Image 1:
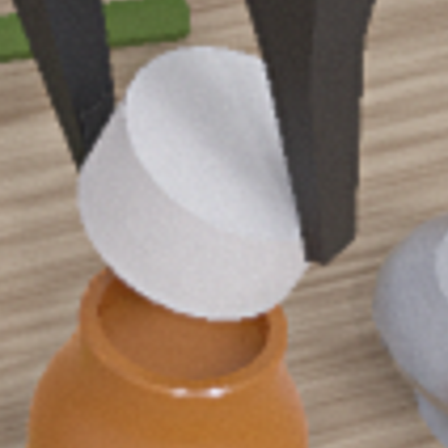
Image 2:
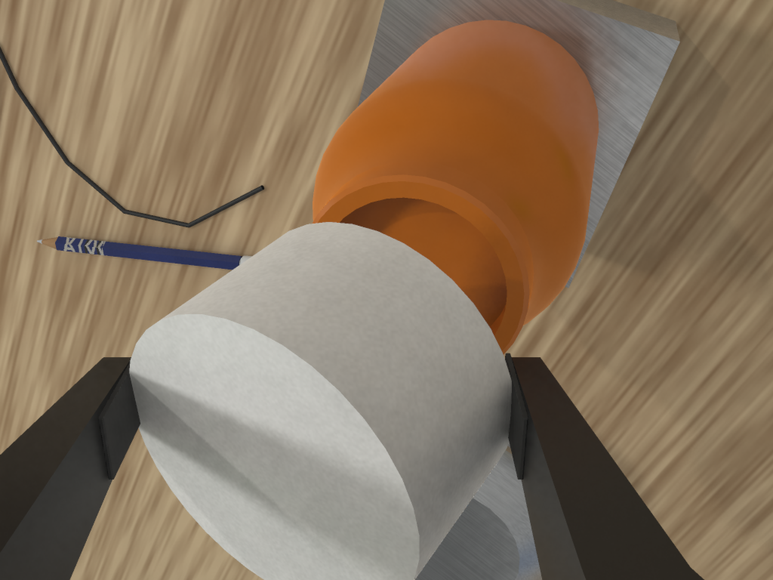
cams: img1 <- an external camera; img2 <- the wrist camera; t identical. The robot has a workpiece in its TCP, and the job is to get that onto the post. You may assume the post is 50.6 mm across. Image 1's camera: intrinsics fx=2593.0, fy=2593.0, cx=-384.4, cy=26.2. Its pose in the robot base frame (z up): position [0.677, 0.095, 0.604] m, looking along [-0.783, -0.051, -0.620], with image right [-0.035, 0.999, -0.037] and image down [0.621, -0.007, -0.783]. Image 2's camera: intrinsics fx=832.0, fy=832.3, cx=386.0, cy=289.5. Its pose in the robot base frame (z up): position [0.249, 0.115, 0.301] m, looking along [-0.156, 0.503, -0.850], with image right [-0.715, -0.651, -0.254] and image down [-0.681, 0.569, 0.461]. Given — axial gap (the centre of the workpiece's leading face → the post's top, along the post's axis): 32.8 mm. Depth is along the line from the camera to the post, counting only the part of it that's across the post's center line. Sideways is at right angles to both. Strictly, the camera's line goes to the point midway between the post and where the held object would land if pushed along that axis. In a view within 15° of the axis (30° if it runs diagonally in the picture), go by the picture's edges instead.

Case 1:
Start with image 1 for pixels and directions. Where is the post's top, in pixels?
[183, 318]

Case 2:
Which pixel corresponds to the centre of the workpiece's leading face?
[189, 221]

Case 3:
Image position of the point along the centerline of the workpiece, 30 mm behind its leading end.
[239, 144]

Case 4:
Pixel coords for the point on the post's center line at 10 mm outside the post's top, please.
[187, 288]

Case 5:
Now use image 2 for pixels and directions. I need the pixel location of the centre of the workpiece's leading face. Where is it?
[372, 363]

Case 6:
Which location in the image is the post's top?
[410, 288]

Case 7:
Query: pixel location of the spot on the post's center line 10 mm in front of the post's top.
[399, 310]

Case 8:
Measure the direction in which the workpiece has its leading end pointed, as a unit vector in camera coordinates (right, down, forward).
[0.53, -0.47, 0.70]

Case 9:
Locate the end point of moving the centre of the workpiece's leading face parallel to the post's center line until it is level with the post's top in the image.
[413, 280]

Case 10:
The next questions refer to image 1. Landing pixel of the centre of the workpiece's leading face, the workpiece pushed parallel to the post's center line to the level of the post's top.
[176, 320]

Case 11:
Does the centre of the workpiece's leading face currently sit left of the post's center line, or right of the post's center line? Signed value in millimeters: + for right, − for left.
-2

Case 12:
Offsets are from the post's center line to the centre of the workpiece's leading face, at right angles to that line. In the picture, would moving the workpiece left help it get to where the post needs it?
No

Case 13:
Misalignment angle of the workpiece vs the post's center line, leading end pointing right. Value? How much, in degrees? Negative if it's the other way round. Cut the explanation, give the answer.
-17.0

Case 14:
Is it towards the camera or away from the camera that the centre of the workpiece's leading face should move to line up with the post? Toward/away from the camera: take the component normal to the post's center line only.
Away

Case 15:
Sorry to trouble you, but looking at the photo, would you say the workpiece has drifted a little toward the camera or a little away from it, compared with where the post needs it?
toward

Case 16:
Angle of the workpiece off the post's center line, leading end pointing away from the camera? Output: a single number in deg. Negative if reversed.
6.2

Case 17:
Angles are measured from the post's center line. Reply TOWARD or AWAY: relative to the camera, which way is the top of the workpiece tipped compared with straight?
TOWARD

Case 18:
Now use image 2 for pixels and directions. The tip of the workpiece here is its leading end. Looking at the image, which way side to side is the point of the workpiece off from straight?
Right
